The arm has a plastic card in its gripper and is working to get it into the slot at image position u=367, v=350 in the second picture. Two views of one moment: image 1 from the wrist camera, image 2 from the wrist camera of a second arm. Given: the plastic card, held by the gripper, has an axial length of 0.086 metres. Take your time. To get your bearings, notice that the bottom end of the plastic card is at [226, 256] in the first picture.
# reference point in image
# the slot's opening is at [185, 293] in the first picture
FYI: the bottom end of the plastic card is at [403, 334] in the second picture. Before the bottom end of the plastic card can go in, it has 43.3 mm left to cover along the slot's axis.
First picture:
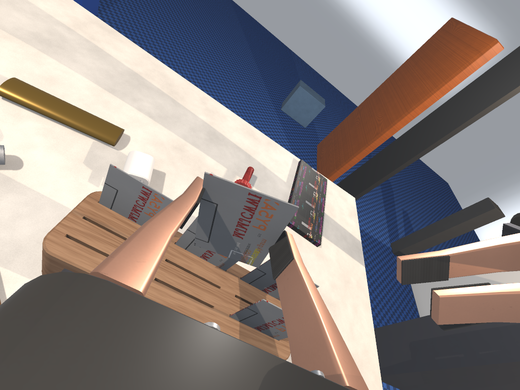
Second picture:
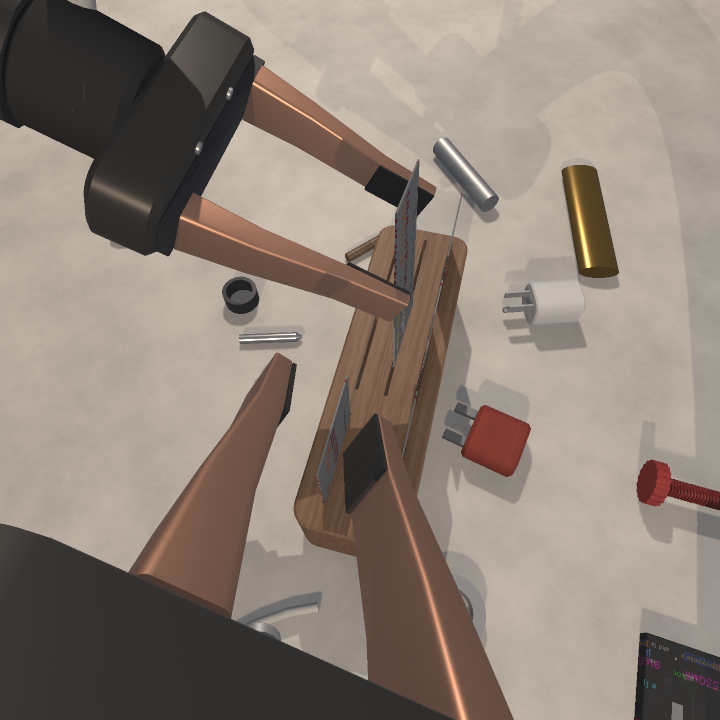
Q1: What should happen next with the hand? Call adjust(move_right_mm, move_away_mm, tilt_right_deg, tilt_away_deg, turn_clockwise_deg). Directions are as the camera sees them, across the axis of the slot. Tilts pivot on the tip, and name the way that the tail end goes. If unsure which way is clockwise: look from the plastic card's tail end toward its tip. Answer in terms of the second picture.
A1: adjust(-20.3, 12.1, 3, -18, 1)
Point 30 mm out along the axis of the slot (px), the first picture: [199, 282]
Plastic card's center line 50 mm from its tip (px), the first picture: [239, 224]
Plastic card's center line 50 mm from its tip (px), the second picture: [406, 255]
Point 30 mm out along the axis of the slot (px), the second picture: [367, 325]
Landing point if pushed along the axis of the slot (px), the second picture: [398, 370]
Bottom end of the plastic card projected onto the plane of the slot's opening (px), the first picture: [203, 274]
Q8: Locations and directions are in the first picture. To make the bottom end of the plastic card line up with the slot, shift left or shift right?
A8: Left
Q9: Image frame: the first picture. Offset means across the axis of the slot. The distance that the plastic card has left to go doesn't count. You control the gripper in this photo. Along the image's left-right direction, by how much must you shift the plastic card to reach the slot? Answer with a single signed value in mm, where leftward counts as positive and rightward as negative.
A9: +13.6 mm
